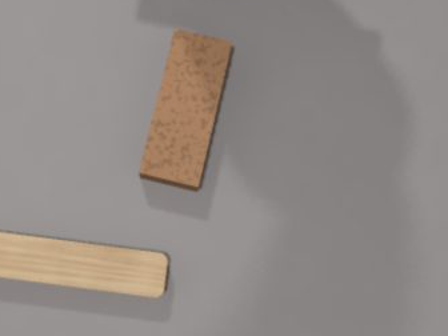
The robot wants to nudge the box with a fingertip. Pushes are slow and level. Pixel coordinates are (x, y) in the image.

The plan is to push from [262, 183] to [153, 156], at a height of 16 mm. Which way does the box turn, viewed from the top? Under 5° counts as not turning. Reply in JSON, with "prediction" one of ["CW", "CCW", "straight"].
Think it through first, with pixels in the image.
In the image, it goes mostly left.
The center of mass is at [185, 110].
The push's line passes below the center of mass.
Pushing left, below the center of mass, turns it clockwise.
Answer: {"prediction": "CW"}
